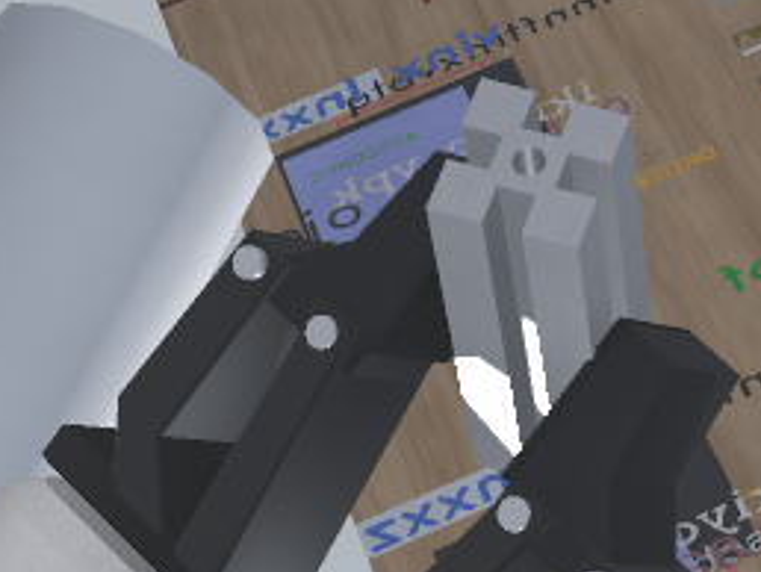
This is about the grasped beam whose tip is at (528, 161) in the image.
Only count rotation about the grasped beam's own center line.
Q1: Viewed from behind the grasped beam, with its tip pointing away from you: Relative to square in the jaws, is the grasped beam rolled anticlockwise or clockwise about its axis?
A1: Clockwise
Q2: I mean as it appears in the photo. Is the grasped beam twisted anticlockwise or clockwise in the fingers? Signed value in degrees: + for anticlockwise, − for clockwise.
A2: 28
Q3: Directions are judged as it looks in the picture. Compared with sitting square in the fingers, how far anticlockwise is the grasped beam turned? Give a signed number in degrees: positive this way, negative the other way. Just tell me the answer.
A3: 28
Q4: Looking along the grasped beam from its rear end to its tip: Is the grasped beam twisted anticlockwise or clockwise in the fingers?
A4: Clockwise
